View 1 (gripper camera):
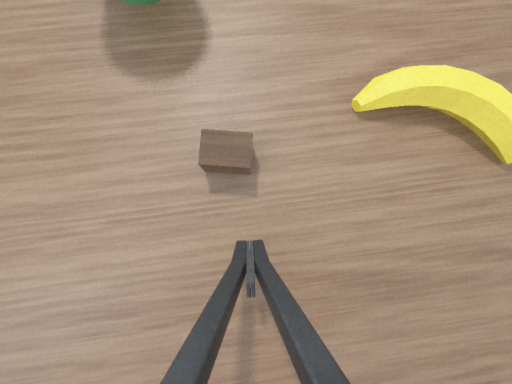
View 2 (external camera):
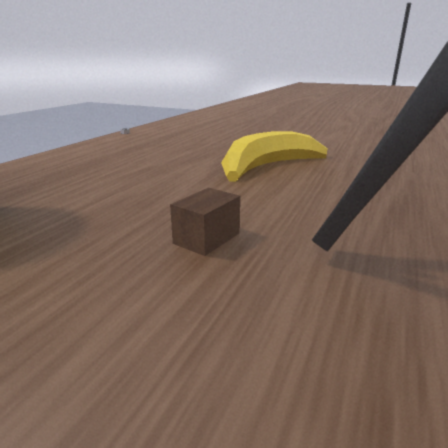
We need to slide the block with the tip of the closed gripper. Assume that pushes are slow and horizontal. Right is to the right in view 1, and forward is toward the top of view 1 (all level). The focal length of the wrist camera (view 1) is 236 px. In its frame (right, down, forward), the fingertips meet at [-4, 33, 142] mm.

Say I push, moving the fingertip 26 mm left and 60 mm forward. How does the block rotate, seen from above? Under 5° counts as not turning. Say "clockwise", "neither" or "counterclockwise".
clockwise
